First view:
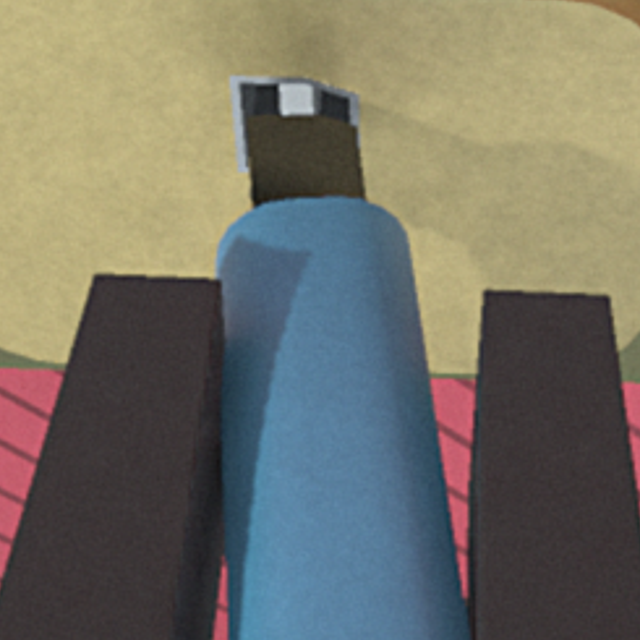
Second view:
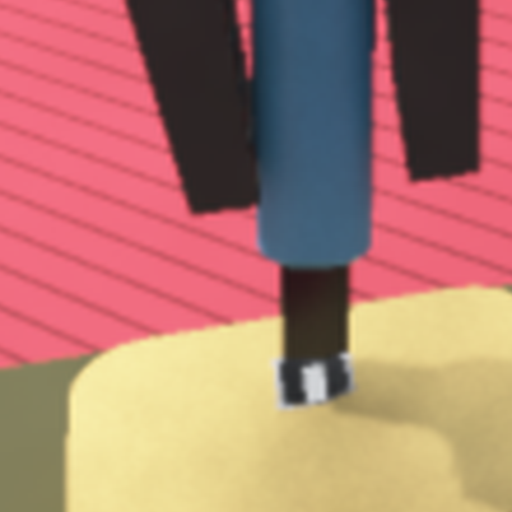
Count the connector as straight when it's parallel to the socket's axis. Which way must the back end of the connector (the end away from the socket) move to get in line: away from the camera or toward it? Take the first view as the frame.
Away from the camera
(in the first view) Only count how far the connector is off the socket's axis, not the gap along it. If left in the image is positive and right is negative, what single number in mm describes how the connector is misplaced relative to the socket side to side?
-1 mm
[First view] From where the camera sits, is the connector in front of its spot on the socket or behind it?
in front
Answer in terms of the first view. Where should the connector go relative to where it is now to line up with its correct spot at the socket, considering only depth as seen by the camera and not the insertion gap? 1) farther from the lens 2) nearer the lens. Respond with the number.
1
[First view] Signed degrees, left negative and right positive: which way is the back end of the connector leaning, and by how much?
+7°
